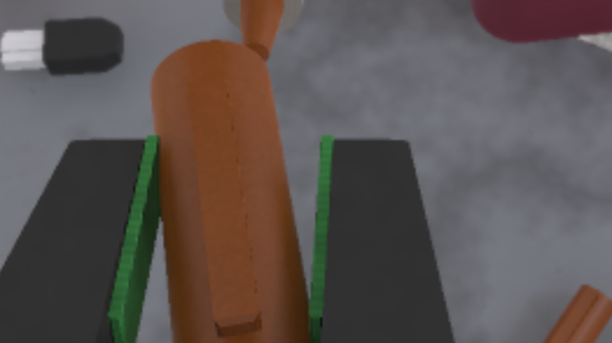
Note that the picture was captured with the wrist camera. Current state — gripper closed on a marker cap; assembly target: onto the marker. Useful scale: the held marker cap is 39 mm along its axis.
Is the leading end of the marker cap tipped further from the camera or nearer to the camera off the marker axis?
Nearer
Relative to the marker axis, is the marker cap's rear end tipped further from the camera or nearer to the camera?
Further
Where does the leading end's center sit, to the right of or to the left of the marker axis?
Left
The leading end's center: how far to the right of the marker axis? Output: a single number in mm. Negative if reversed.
-4.5
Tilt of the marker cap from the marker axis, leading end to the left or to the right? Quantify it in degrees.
Left, 11.8°
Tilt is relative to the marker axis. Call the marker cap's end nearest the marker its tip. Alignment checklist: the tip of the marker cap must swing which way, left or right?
right
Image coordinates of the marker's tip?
(255, 54)
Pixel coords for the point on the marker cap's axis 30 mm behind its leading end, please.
(239, 303)
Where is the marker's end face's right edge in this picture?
(269, 56)
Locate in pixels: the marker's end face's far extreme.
(253, 65)
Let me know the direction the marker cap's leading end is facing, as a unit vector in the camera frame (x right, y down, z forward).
[-0.18, -0.64, 0.75]
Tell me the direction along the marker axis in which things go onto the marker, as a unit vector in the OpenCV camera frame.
[0.01, -0.56, 0.83]
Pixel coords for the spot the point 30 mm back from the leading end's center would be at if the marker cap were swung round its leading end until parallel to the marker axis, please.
(175, 284)
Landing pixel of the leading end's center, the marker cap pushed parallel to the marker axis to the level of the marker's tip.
(215, 51)
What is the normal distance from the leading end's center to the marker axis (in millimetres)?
4.5 mm
